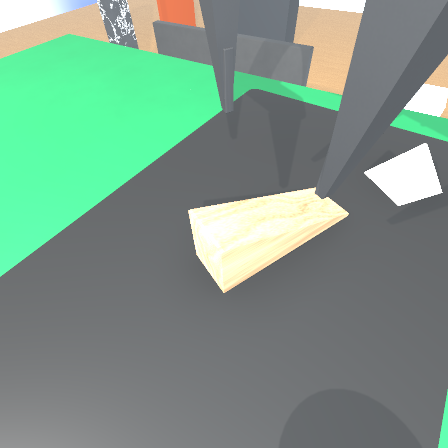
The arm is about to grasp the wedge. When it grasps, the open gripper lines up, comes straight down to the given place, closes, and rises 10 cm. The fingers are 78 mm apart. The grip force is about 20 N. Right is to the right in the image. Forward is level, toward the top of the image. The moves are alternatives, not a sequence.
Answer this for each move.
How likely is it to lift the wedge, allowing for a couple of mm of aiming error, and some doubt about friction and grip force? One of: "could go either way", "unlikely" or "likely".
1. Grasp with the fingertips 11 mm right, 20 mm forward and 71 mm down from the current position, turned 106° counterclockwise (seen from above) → unlikely
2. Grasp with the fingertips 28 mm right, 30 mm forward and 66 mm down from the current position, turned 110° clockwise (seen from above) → unlikely
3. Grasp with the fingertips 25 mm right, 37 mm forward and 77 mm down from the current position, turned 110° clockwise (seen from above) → unlikely
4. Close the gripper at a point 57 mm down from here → likely
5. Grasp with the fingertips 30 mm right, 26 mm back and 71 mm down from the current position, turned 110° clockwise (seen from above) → unlikely
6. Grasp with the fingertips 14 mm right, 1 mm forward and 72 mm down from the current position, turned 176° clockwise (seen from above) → likely
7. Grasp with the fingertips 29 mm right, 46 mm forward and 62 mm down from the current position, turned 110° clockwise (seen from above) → unlikely
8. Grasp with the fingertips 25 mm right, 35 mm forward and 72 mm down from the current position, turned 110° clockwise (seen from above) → unlikely
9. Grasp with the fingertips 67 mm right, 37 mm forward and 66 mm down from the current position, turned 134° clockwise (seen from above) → unlikely
